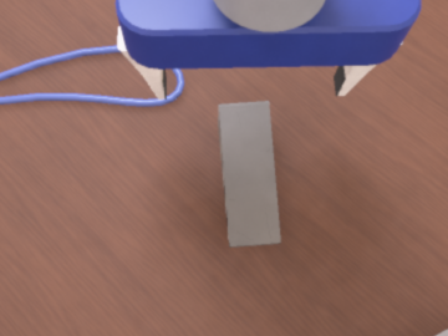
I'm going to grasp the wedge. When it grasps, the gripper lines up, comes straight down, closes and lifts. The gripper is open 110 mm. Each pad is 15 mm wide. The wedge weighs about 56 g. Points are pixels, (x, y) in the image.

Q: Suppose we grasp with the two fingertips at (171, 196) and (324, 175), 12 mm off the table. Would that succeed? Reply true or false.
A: true
